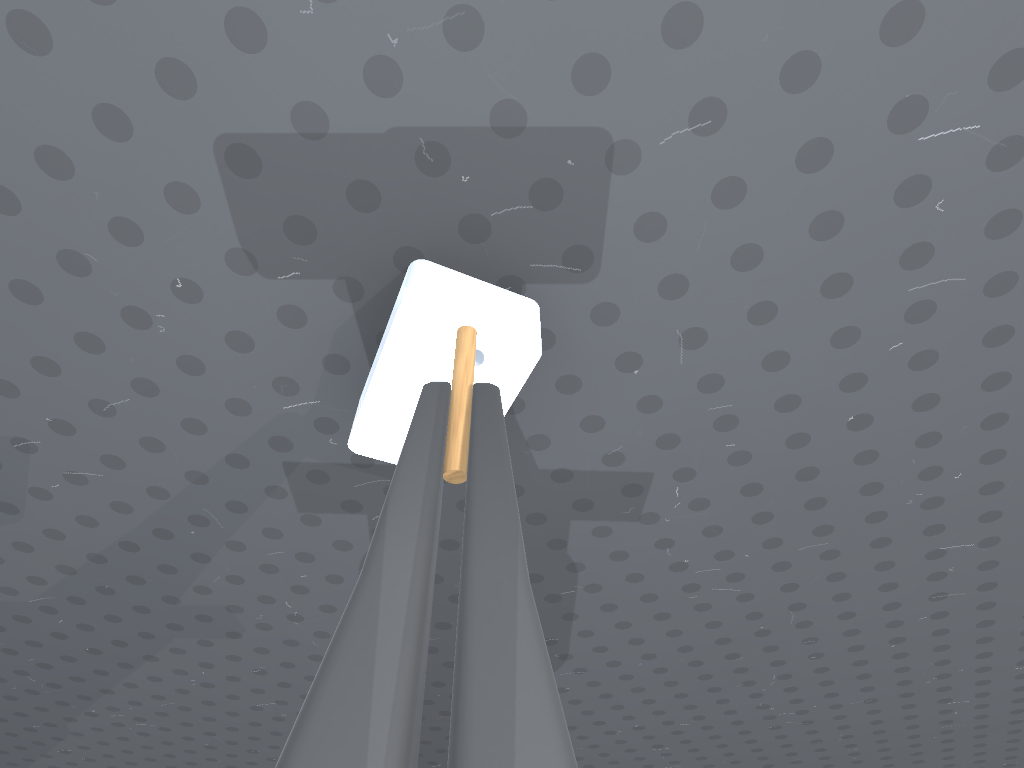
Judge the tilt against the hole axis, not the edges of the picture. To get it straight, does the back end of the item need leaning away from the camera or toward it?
Toward the camera
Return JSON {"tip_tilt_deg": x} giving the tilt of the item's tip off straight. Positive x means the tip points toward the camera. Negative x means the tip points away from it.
{"tip_tilt_deg": 6}
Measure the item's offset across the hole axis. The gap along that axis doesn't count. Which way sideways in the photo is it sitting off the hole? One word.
left
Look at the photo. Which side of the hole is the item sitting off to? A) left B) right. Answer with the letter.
A
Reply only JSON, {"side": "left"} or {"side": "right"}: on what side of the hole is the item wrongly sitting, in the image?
{"side": "left"}
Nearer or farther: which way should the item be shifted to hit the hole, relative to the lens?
Farther
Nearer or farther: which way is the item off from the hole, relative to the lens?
Nearer
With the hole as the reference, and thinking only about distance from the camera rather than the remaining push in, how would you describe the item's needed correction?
Further from the camera
